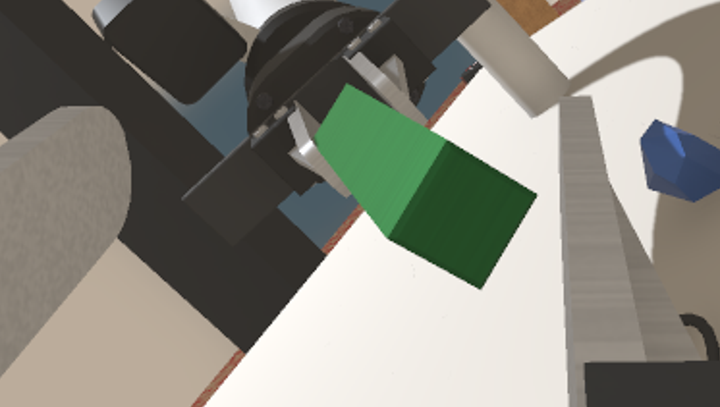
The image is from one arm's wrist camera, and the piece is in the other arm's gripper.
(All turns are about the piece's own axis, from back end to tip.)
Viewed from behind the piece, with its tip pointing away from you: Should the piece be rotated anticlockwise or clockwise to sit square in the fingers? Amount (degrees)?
anticlockwise, 15°
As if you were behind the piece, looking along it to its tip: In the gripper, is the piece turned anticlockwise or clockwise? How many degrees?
clockwise, 15°
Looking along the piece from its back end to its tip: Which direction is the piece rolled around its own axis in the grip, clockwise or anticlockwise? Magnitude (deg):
clockwise, 15°
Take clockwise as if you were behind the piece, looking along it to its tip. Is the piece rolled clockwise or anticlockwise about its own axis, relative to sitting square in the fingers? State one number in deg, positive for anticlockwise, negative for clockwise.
-15
